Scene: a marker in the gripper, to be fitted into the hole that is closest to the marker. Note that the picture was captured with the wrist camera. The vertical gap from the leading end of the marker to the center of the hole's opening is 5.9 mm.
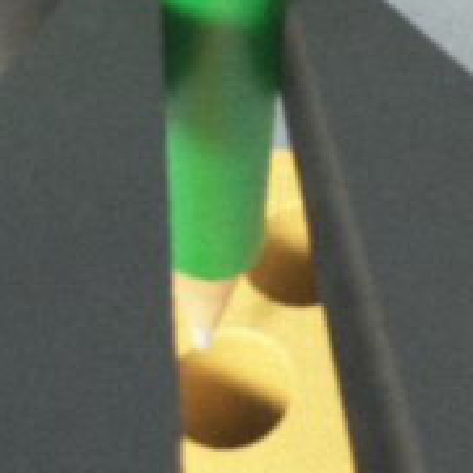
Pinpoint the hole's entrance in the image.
(227, 388)
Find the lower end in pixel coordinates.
(202, 344)
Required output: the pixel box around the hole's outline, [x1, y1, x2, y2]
[164, 332, 291, 447]
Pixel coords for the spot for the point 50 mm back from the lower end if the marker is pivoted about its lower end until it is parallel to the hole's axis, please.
(123, 51)
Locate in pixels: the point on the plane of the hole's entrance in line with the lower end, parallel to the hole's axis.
(210, 373)
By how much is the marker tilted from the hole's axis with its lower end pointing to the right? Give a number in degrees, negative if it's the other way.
-10
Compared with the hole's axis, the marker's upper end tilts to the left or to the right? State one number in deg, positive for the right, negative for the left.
10
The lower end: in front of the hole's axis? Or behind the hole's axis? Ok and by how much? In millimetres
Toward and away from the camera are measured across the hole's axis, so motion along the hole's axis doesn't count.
behind, 2.5 mm
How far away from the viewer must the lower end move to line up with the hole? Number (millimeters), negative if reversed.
-2.5
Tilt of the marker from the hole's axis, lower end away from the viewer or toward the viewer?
away
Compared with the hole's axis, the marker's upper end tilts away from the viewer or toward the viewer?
toward
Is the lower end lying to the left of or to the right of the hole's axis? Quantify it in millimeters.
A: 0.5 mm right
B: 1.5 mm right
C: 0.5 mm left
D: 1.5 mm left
D
